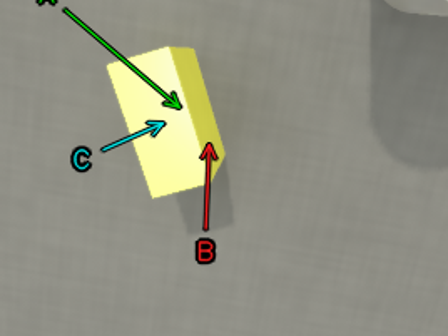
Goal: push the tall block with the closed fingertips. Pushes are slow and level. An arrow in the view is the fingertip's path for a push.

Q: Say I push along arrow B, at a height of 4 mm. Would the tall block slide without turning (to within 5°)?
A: No
